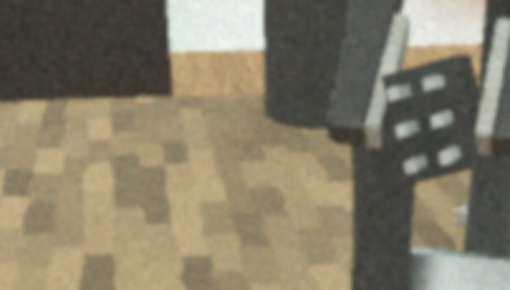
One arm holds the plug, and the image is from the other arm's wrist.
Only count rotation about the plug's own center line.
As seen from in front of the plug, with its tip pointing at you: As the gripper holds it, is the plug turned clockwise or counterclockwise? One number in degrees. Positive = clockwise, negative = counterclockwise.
-18

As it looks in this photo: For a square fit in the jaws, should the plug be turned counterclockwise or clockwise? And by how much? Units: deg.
Clockwise, 18 degrees

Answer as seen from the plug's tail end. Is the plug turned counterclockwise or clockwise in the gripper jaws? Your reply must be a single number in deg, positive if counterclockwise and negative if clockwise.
-18

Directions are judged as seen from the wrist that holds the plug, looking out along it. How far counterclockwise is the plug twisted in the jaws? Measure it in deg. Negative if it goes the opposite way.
-18
